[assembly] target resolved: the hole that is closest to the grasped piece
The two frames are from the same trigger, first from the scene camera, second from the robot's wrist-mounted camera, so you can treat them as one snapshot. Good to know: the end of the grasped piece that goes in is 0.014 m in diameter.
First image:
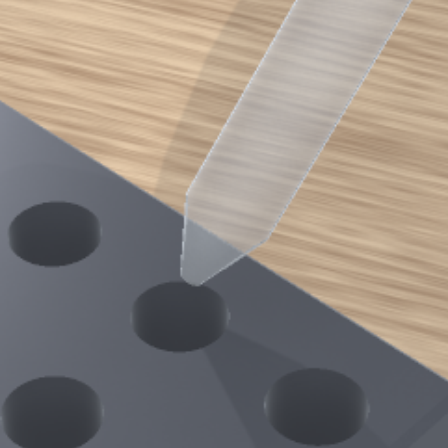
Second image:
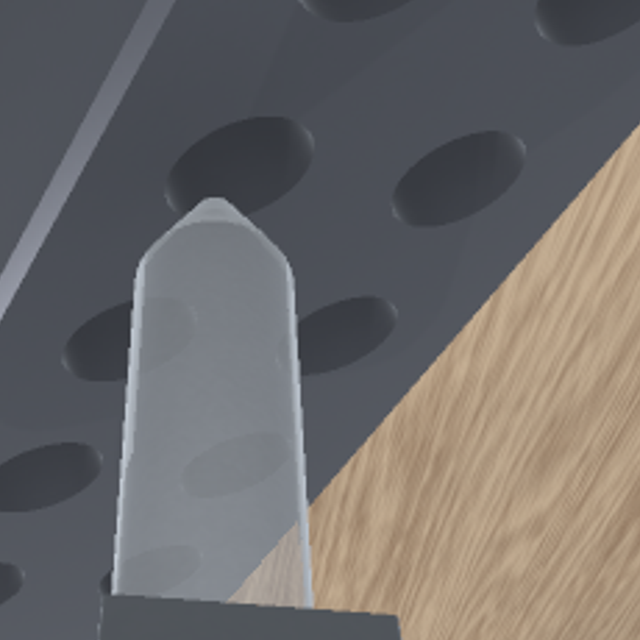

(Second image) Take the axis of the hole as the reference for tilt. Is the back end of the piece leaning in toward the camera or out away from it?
toward

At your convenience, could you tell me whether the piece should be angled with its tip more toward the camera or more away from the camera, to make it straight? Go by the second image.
Toward

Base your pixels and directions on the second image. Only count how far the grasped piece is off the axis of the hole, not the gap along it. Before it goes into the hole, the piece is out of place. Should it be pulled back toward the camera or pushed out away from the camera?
Pushed out

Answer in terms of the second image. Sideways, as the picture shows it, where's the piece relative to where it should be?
Too far left

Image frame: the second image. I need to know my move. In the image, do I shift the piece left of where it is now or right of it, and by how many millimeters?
Right of it, 3.8 mm

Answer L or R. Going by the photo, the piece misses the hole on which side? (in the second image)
L

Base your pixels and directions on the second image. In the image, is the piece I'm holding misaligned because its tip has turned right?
Yes

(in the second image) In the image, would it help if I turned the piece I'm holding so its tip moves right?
No
